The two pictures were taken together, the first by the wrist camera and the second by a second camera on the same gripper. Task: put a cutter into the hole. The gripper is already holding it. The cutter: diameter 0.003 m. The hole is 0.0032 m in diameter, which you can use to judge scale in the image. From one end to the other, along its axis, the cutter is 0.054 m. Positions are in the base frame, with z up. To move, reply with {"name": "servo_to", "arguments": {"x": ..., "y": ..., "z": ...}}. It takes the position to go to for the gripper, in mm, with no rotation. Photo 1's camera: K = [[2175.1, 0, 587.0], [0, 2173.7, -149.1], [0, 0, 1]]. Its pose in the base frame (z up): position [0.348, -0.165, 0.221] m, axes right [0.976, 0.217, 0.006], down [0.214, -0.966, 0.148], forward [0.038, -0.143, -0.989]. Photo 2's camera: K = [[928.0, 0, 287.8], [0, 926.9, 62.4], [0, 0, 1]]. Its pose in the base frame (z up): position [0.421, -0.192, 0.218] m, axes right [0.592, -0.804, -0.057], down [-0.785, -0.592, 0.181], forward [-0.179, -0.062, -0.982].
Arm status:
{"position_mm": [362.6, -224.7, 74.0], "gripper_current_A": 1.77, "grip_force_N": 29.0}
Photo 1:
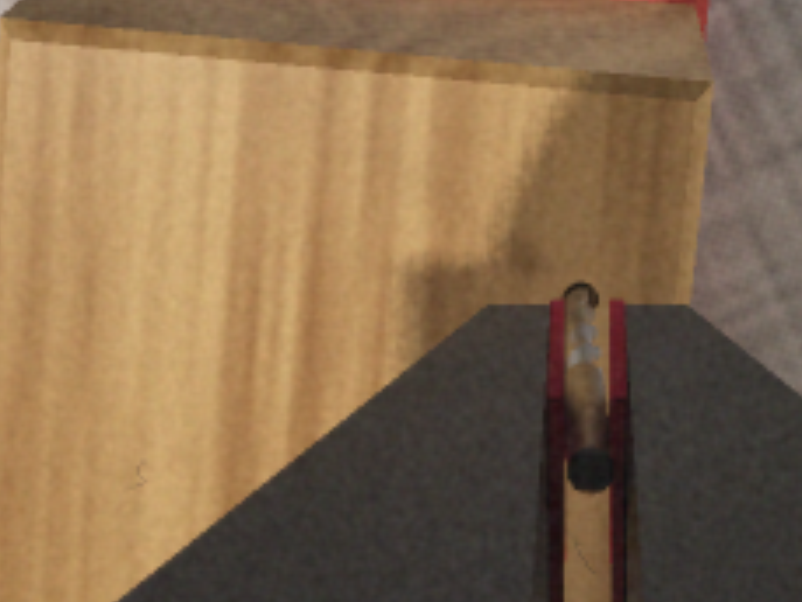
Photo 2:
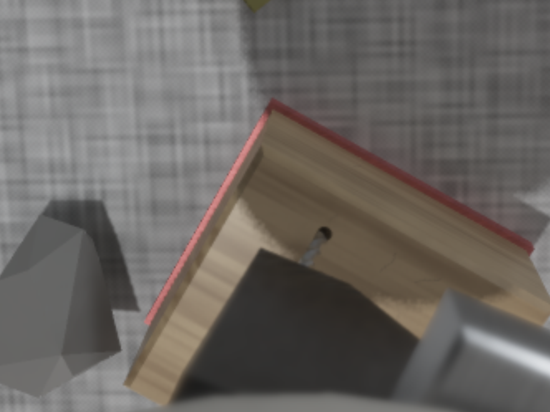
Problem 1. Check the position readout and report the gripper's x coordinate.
362.6
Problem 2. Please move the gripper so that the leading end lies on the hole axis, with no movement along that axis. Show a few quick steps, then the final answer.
Now at [362.6, -224.7, 74.0]
Move by [0.3, -0.3, 0.0]
x: 362.6 + 0.3 = 362.9
y: -224.7 - 0.3 = -225.0
z: 74.0 + 0.0 = 74.0
=> {"name": "servo_to", "arguments": {"x": 362.9, "y": -225.0, "z": 74.0}}
